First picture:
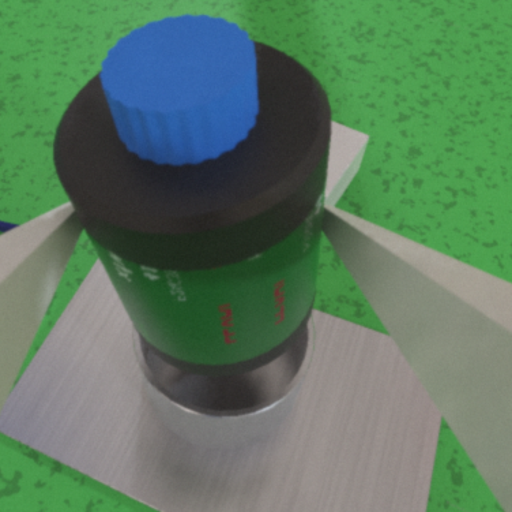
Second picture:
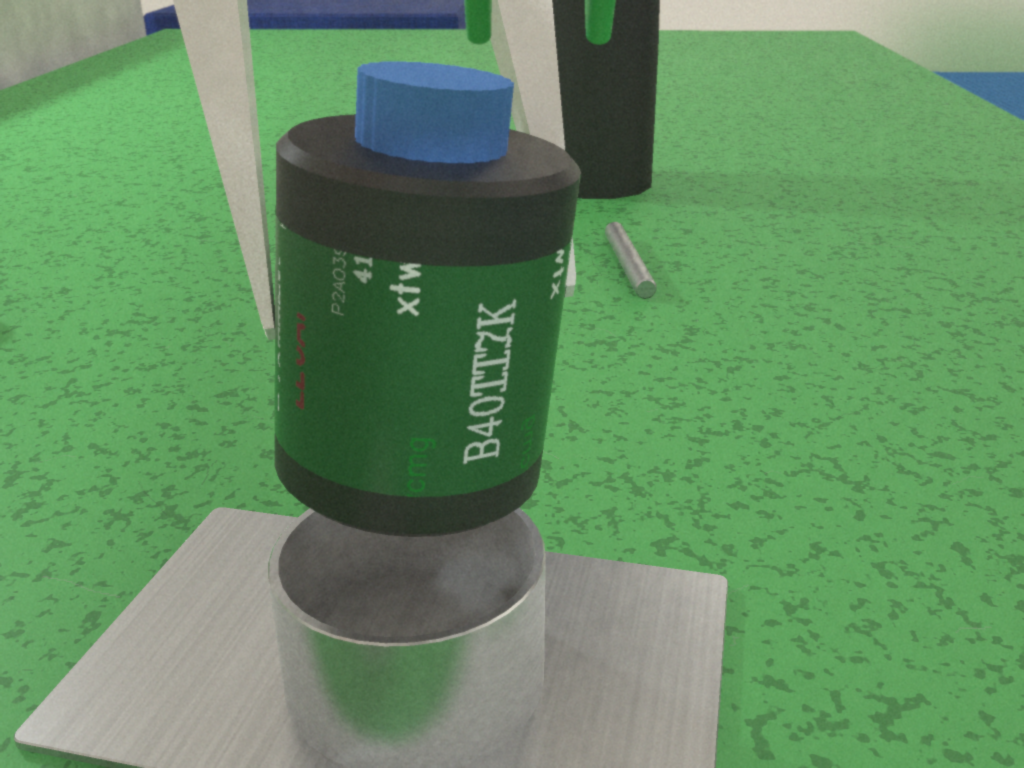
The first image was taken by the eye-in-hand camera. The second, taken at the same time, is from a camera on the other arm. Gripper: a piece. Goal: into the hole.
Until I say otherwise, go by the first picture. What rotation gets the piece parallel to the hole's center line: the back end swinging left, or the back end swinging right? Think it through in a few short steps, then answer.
Lower end at (220, 290)
50 mm back along its center line: (198, 175)
If it were straight, that would be at (224, 173)
The difference has a component of 25.5 px left
At about 4.57 px/mm, that's 25.5 / 4.57 = 5.6 mm
Its back end leans asin(5.6 / 50) = 6° that way, so its lower end points right
So: Right
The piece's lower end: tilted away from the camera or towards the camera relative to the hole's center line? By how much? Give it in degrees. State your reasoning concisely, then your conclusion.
Lower end at (220, 290)
50 mm back along its center line: (198, 175)
If it were straight, that would be at (224, 173)
The difference has a component of 1.4 px towards the camera
At about 3.37 px/mm, that's 1.4 / 3.37 = 0.4 mm
Its back end leans asin(0.4 / 50) = 0° that way
So: 0 degrees
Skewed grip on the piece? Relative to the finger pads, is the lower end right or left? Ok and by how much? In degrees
11 degrees right
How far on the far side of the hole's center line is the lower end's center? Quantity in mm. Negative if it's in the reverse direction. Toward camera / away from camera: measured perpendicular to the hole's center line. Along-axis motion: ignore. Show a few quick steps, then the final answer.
The first picture: lower end at (220, 290), hole at (223, 326)
The second picture: lower end at (408, 467), hole at (408, 550)
Let g be the gap along the axis, d the offset away from the first picture's camera, and s the offset to the right in the first picture
s ≈ -1.2 mm
In the first picture it looks 10.4 mm out along the axis: 0.45 g + 0.89 d + 0.01 s = 10.4
In the second picture it looks 17.1 mm out along the axis: 0.81 g - 0.59 d = 17.1
Solving: g = 21.7 mm, d = 0.7 mm
So: 0.7
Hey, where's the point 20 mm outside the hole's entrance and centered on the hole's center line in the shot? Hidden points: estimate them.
(224, 296)
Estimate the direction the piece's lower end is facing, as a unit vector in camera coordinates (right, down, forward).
[0.14, 0.57, 0.81]
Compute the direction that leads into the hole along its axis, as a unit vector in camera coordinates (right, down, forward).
[0.03, 0.58, 0.82]
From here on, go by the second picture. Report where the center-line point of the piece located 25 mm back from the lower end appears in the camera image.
(416, 358)
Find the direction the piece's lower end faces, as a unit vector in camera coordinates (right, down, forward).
[-0.11, 0.90, 0.43]
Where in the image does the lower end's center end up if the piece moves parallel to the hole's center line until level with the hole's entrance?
(413, 552)
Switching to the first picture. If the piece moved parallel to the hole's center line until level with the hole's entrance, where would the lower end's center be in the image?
(219, 324)
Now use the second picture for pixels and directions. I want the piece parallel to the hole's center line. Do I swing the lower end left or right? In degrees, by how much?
6 degrees right
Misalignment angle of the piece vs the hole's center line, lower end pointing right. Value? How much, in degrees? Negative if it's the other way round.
-6
